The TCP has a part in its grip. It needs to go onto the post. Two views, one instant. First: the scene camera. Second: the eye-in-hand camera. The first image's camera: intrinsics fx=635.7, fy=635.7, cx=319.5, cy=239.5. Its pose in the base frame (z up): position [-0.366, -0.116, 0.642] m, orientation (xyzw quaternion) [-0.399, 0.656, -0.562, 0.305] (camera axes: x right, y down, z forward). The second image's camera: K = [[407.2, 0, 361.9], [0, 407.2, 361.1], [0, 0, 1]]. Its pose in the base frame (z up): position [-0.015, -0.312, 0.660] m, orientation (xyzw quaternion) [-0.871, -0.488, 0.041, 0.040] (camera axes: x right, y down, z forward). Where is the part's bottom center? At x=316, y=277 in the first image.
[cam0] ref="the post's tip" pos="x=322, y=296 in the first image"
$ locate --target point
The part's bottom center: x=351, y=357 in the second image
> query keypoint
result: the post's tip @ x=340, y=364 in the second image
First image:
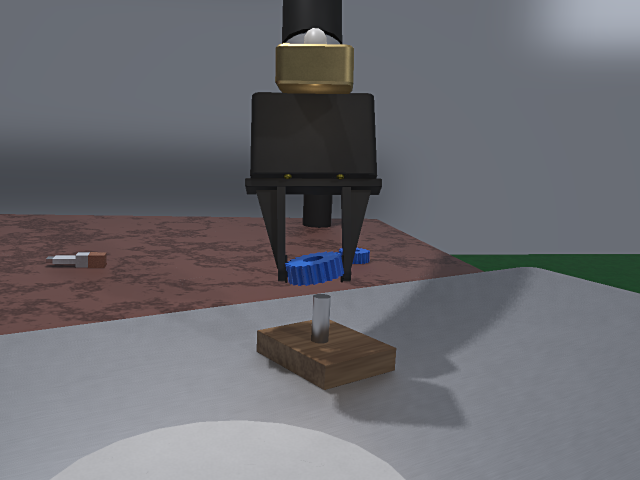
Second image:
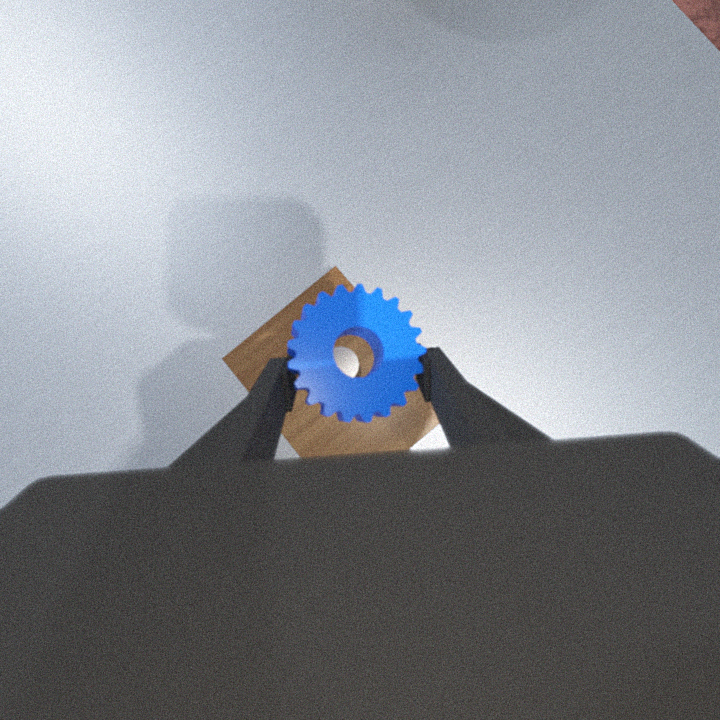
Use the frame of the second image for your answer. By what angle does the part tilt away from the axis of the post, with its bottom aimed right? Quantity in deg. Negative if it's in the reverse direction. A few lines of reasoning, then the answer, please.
Bottom at x=351, y=357
10 mm back along its center line: x=357, y=352
If it were straight, that would be at x=348, y=353
The difference has a component of 8.6 px right
At about 3.92 px/mm, that's 8.6 / 3.92 = 2.2 mm
Its rear end leans asin(2.2 / 10) = 13° that way, so its bottom points left
=> -13
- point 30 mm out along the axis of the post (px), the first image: x=324, y=249
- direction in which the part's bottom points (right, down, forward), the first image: [0.17, 0.97, 0.18]
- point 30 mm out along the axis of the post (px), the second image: x=329, y=351
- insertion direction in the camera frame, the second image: [0.03, 0.11, 0.99]
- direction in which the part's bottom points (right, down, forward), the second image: [-0.19, 0.12, 0.97]
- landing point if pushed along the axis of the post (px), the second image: x=353, y=362
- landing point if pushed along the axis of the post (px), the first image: x=315, y=296
